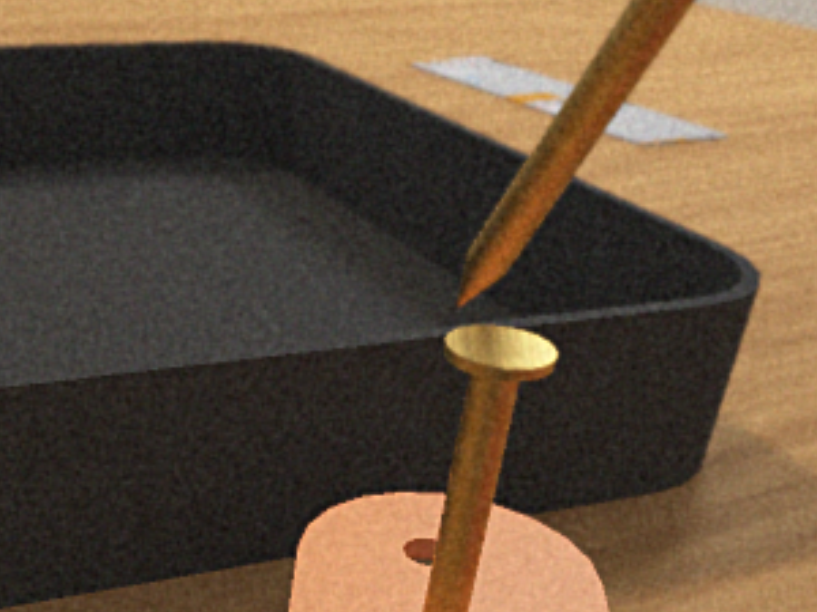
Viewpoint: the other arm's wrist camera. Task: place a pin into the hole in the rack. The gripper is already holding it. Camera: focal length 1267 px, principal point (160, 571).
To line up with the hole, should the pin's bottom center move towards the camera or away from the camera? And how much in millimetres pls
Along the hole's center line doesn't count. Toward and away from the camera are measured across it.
away, 1.5 mm
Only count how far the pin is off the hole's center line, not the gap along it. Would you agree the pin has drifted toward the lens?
Yes
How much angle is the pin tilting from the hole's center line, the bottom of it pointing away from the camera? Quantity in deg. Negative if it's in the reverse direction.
+24
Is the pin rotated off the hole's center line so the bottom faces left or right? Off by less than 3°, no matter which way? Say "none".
left
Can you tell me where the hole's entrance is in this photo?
(430, 552)
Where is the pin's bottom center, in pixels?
(459, 303)
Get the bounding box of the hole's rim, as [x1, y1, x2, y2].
[403, 538, 457, 566]
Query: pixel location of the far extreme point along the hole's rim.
(432, 538)
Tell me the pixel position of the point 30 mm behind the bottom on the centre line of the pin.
(639, 33)
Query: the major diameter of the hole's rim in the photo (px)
55 px
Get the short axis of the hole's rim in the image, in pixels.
27 px
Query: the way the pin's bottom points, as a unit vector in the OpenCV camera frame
[-0.23, 0.47, 0.85]
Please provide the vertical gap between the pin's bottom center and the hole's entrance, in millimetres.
27.6 mm
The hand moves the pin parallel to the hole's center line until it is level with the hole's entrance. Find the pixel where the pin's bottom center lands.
(411, 556)
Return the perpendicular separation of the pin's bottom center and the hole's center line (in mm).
2.3 mm
